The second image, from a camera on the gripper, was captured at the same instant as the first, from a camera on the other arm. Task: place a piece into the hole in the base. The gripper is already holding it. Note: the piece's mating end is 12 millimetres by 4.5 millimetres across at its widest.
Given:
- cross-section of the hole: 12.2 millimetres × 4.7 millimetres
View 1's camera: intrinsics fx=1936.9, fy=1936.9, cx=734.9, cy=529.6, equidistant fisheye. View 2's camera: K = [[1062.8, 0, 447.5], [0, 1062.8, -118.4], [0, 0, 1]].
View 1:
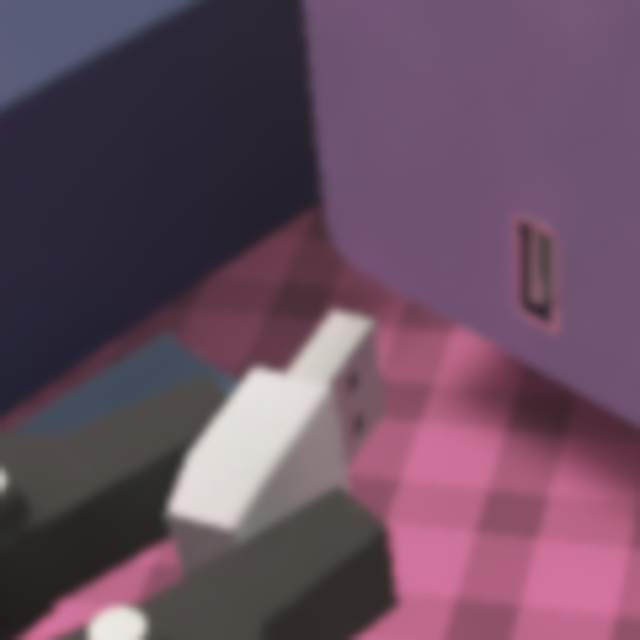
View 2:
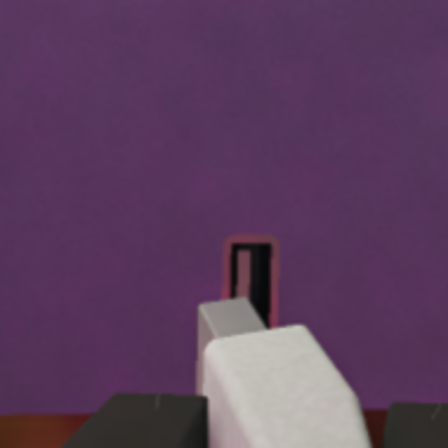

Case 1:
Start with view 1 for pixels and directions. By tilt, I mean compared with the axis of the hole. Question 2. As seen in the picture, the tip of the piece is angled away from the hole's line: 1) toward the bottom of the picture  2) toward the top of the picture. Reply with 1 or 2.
2
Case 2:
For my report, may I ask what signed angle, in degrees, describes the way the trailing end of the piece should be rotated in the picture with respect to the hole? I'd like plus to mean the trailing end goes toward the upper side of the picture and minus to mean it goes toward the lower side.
+15°
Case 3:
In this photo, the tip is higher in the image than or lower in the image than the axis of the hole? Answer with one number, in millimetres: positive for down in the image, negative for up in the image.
-2.4
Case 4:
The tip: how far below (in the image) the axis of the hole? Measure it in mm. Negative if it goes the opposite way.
-2.4
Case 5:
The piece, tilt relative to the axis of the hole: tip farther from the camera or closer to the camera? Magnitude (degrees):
14° farther
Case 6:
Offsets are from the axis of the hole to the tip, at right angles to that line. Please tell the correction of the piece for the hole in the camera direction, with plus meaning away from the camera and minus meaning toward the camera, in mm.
+2.8 mm
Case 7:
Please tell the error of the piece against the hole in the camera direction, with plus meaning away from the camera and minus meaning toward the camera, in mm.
-2.8 mm
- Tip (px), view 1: (360,363)
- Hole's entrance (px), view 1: (536,273)
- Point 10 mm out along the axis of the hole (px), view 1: (470,317)
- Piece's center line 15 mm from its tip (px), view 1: (290,461)
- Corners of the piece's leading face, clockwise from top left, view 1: (333,310), (375,319), (386,413), (346,404)
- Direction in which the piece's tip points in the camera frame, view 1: [0.30, -0.66, 0.68]
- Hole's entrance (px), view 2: (250,295)
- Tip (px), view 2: (221,364)
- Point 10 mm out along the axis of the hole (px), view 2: (239,332)
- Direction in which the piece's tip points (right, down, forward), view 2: [-0.42, -0.02, 0.91]
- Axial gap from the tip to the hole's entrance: 25.6 mm
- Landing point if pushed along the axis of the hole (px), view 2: (252,263)
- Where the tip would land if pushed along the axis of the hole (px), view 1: (536,246)
